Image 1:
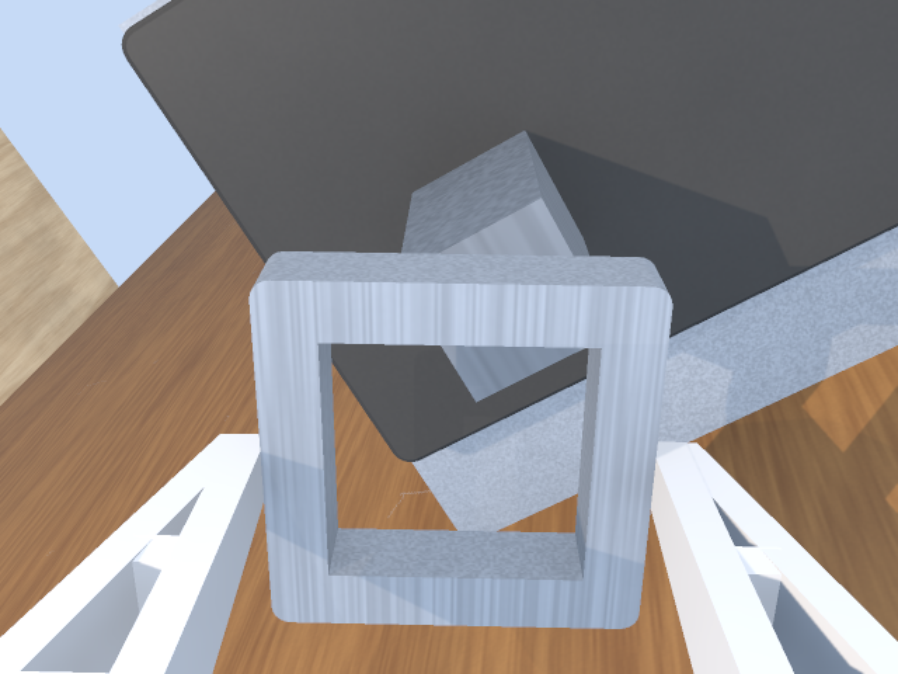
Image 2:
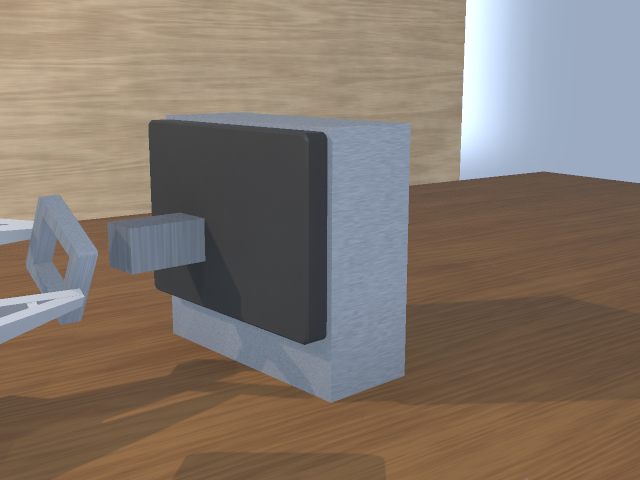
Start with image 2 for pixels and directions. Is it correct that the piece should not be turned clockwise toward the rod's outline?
Yes

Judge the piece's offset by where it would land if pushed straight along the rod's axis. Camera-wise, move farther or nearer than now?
Nearer

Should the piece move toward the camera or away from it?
toward

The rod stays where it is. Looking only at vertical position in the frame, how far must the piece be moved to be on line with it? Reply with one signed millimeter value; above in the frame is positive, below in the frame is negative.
+1 mm
